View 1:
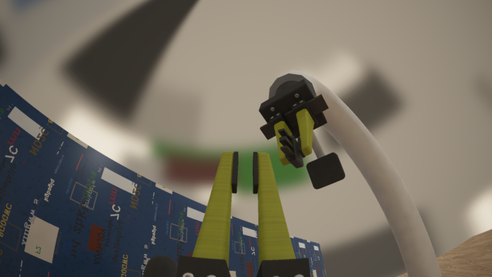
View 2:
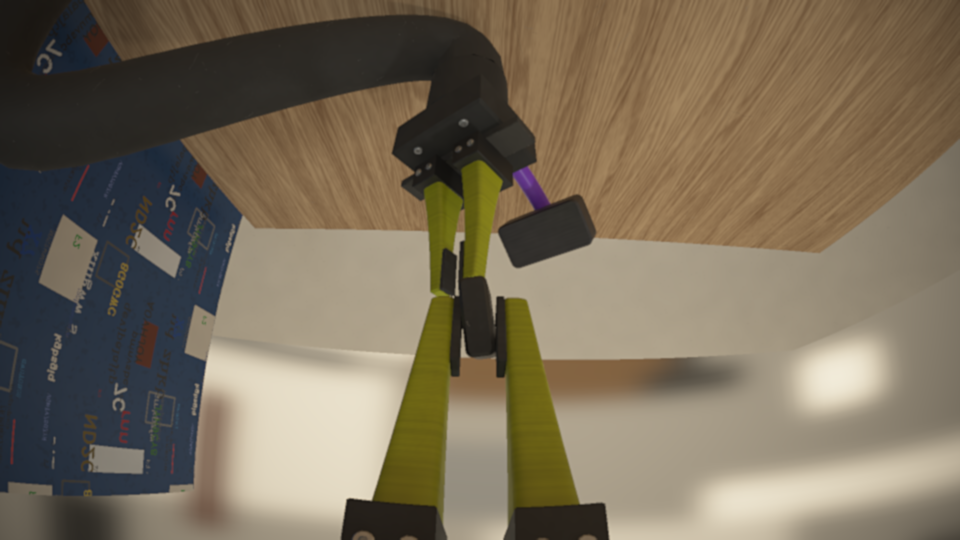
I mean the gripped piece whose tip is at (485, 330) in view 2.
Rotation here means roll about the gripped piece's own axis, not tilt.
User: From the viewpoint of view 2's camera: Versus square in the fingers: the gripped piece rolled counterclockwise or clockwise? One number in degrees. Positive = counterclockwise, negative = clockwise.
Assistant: 8
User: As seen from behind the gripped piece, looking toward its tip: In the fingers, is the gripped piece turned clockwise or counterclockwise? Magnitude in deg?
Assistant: 8° counterclockwise
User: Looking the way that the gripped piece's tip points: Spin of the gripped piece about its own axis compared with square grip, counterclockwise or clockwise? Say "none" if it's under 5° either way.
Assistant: Counterclockwise
